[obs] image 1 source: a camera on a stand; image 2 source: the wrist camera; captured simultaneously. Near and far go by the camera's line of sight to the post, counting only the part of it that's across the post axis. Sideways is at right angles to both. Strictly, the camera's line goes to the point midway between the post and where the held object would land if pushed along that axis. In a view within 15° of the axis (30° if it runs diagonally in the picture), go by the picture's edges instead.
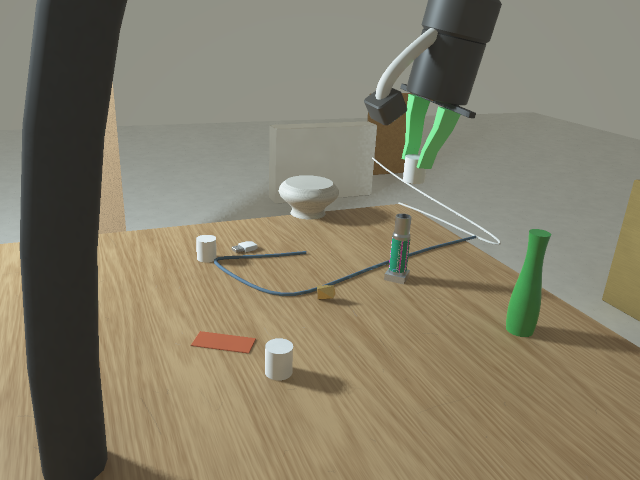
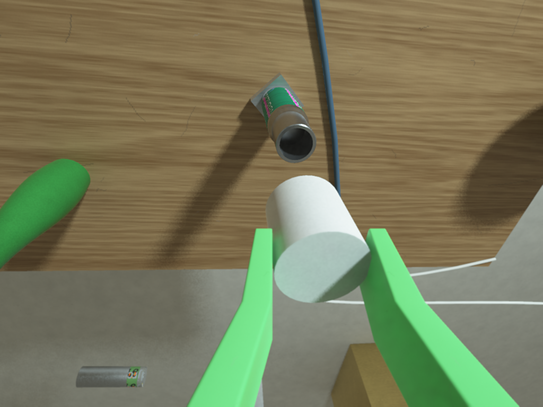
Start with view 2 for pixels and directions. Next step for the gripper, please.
Move the gripped part 6.4 mm right and 2.4 mm towards the camera. Then guide it straight on.

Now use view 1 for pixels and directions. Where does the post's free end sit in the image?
(403, 216)

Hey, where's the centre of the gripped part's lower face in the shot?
(413, 180)

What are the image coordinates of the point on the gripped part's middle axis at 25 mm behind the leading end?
(416, 159)

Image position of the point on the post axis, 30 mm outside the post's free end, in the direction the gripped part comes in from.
(406, 191)

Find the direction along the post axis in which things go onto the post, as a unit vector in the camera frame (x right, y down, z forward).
[-0.05, 0.92, 0.39]

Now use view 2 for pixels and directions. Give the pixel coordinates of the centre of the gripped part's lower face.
(302, 208)

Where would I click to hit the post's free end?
(296, 144)

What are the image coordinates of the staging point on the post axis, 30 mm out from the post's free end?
(310, 175)

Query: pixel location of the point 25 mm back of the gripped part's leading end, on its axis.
(320, 262)

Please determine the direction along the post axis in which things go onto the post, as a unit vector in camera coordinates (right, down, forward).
[-0.10, -0.54, 0.84]

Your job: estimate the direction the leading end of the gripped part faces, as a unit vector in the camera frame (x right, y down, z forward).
[-0.10, -0.54, 0.84]

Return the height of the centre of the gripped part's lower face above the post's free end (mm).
43.6 mm

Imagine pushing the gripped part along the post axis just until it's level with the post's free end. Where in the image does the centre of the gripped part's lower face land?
(284, 154)

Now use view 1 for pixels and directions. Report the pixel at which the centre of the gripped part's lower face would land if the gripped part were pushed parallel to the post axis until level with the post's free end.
(409, 216)
